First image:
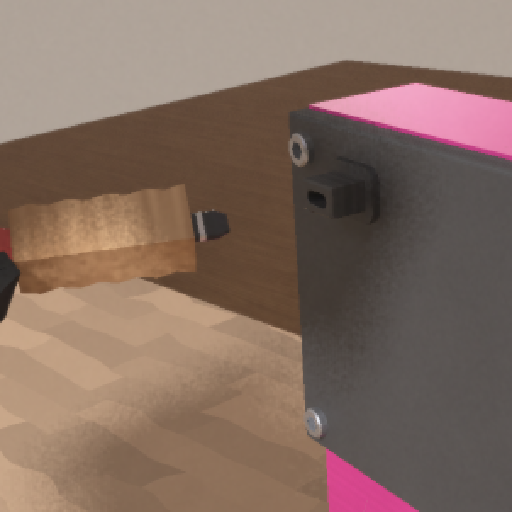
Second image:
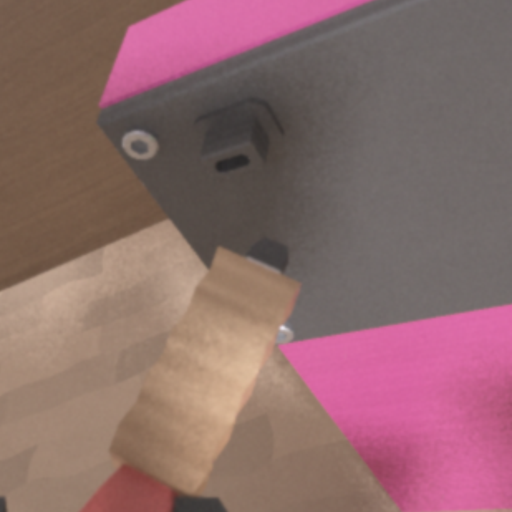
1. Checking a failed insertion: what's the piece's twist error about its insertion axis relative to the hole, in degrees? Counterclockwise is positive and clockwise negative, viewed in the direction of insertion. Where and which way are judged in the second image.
-35°
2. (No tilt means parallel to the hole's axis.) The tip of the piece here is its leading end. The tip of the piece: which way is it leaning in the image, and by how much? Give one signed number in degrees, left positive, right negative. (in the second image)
-17°
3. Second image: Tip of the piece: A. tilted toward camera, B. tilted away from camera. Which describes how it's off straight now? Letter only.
A
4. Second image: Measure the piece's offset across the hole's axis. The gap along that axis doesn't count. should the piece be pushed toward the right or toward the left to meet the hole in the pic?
toward the left
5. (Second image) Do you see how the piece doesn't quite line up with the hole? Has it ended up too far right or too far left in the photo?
It's ended up too far right.
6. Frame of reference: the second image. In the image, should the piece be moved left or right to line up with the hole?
Left
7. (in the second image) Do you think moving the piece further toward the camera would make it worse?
Yes
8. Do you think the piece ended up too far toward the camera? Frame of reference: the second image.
Yes
